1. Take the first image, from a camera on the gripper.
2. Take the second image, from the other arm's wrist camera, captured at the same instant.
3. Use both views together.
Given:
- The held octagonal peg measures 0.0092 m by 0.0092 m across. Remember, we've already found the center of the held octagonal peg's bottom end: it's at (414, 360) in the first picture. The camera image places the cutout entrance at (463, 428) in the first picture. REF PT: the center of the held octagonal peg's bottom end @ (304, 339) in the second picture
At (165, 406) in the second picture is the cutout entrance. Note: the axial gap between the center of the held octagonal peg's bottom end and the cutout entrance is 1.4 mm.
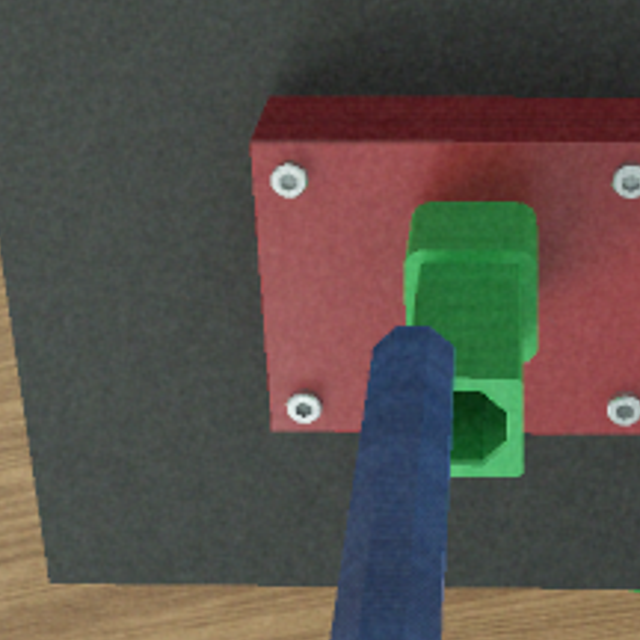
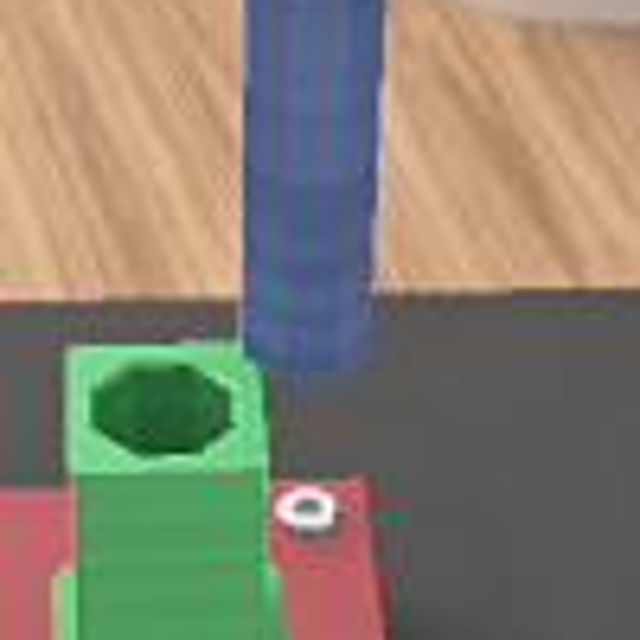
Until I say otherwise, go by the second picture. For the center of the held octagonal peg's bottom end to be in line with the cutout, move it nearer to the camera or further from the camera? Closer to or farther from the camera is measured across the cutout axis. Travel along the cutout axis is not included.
nearer
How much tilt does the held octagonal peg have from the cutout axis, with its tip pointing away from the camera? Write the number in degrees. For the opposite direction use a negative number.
1
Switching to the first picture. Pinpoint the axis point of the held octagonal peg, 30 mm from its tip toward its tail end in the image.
(393, 569)
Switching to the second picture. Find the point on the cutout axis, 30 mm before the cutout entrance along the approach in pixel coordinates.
(157, 53)
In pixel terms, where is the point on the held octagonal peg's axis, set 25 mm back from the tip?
(311, 55)
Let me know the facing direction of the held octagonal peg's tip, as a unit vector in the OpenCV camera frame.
[-0.07, 0.70, 0.71]
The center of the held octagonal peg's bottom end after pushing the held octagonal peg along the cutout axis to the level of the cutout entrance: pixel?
(304, 353)
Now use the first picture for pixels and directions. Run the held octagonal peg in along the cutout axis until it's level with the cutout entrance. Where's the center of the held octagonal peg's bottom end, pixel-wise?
(415, 353)
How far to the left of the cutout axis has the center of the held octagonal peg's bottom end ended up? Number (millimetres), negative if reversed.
6.5
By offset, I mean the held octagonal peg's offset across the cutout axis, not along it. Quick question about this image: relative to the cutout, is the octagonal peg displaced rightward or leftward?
It's displaced leftward.
